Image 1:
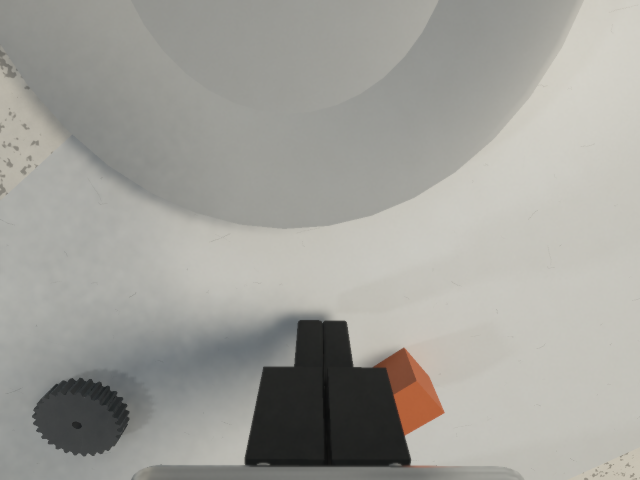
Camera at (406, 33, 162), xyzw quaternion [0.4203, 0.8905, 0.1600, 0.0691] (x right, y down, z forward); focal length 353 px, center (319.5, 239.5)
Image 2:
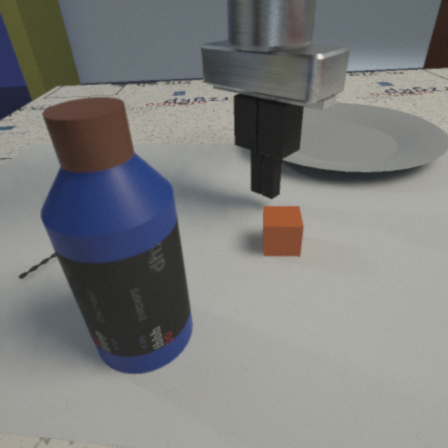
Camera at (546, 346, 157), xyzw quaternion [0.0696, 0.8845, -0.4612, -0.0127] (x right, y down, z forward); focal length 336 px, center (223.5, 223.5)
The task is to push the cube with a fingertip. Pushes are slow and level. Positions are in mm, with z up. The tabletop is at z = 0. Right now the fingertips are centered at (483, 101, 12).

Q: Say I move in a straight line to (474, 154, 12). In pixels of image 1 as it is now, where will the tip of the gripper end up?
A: (410, 372)

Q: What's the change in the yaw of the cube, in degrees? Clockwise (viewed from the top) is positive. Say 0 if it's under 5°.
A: 40

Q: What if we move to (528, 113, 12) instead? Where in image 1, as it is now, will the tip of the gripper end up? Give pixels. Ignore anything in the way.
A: (285, 396)
